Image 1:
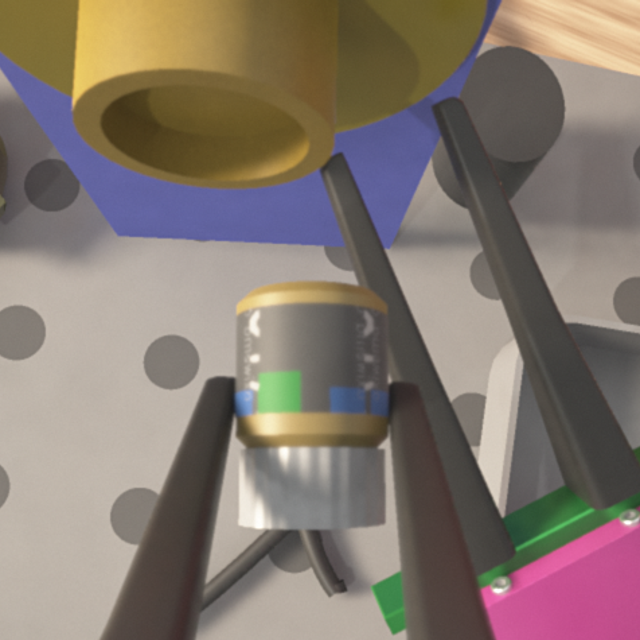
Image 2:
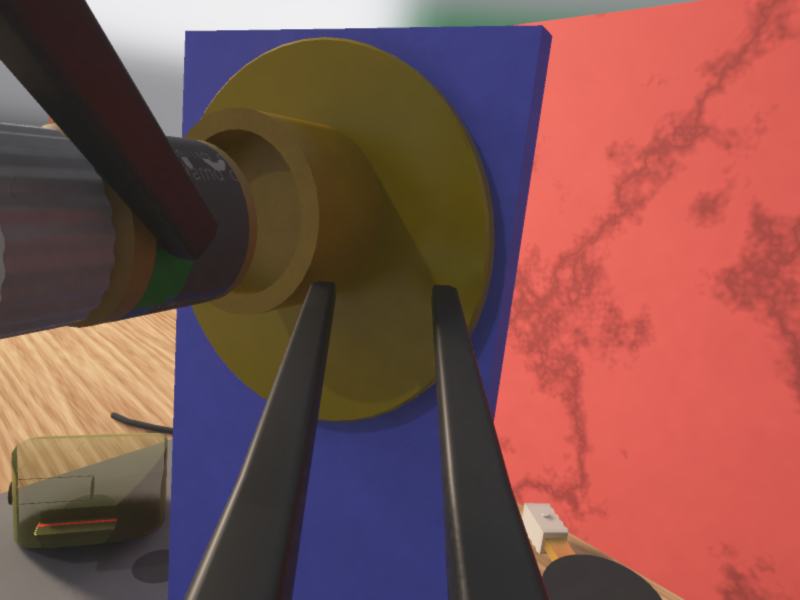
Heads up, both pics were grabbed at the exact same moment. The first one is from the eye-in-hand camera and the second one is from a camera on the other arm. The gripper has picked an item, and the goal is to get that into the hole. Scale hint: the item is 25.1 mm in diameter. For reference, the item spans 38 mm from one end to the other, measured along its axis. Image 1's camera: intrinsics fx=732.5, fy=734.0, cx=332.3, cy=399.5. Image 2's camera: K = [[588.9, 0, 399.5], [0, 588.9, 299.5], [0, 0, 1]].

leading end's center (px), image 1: (312, 296)
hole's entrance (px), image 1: (207, 139)
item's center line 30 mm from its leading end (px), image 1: (312, 476)
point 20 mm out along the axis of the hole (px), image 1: (201, 252)
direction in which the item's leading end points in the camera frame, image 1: [0.00, -1.00, 0.09]
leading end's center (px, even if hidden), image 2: (203, 221)
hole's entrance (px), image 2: (235, 213)
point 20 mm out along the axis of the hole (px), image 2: (157, 214)
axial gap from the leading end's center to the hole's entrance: 27.0 mm
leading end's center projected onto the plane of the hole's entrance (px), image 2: (306, 219)
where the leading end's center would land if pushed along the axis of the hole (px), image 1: (317, 142)

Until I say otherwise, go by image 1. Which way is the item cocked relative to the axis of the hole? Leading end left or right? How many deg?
left, 2°

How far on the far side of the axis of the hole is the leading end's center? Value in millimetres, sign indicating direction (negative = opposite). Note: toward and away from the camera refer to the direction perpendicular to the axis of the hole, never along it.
-2.2
